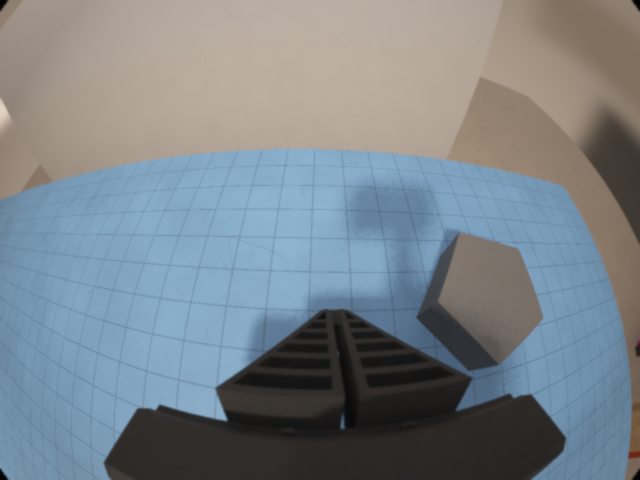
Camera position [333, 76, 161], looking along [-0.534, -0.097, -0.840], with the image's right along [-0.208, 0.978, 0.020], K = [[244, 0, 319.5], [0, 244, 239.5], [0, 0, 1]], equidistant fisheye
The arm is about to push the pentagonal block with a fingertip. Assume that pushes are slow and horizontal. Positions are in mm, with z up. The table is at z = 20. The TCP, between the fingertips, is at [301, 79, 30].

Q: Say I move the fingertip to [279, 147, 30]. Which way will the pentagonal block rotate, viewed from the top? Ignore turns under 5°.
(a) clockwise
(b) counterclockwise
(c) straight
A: c

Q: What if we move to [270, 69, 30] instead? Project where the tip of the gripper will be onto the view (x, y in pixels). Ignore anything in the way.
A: [326, 269]

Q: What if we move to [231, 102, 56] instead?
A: [395, 203]
